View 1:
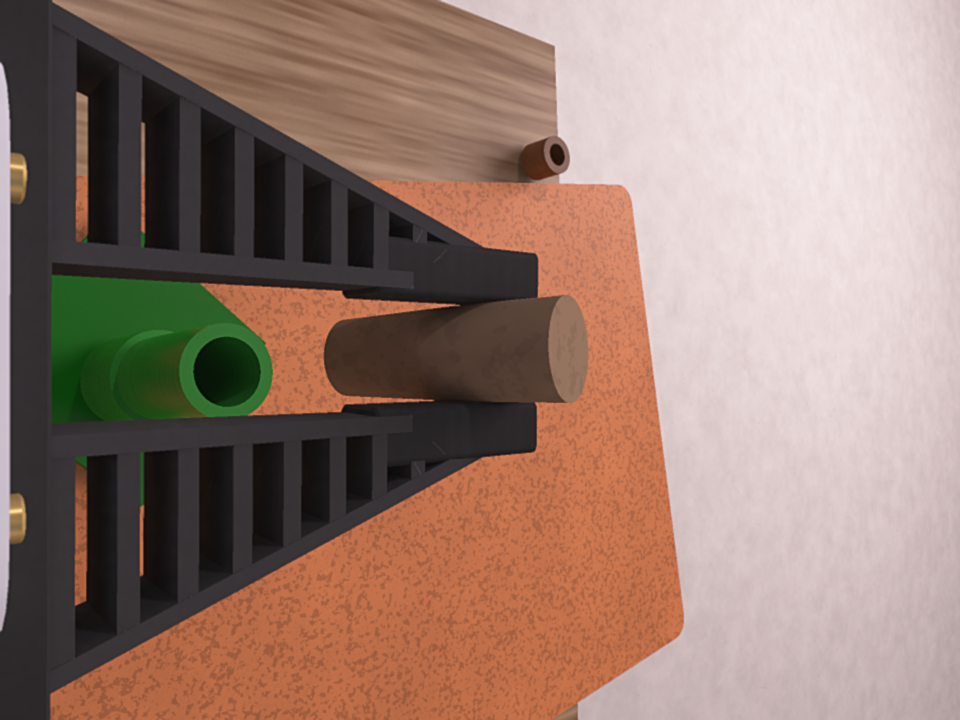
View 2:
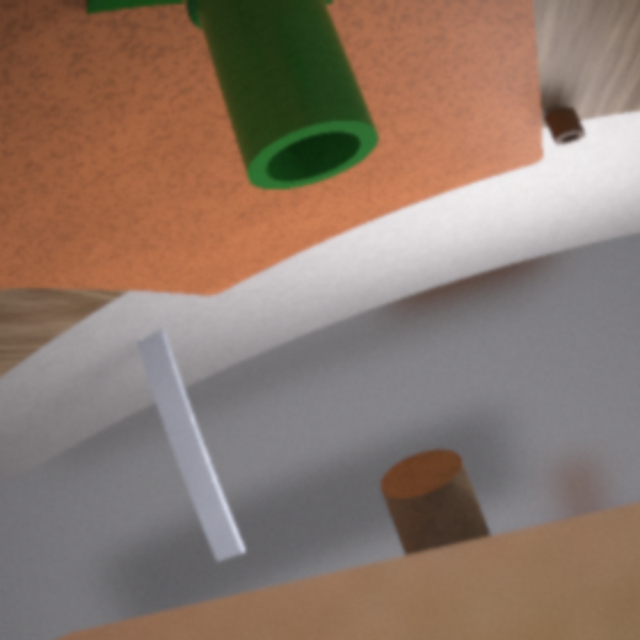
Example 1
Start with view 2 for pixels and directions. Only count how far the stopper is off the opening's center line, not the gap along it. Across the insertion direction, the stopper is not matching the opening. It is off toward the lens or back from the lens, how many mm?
Toward the lens, 3.4 mm.
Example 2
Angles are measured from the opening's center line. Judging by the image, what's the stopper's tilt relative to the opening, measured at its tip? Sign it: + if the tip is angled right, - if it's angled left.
-1.8°
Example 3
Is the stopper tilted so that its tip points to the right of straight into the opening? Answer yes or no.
no
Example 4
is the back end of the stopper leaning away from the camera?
yes
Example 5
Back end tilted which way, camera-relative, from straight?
Away from the camera.
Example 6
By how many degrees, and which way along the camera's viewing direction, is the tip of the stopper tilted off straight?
20.4° toward the camera
